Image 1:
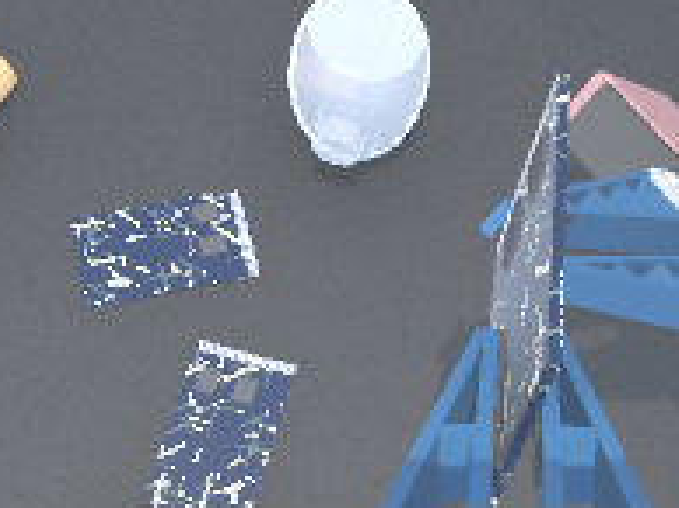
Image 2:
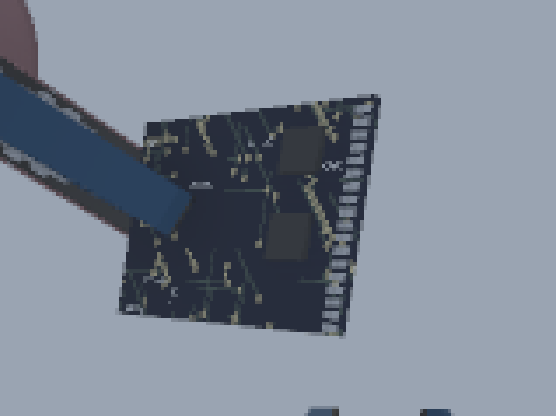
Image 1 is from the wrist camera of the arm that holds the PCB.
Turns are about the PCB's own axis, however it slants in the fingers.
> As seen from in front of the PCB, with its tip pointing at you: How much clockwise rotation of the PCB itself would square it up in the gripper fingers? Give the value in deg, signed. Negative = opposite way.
+15
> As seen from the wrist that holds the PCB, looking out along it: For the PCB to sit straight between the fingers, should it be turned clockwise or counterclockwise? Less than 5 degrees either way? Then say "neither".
counterclockwise
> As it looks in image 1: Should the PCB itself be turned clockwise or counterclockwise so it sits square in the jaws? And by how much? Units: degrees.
counterclockwise, 15 degrees
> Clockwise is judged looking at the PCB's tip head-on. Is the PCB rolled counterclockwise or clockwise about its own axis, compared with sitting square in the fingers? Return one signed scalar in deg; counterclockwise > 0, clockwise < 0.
+15
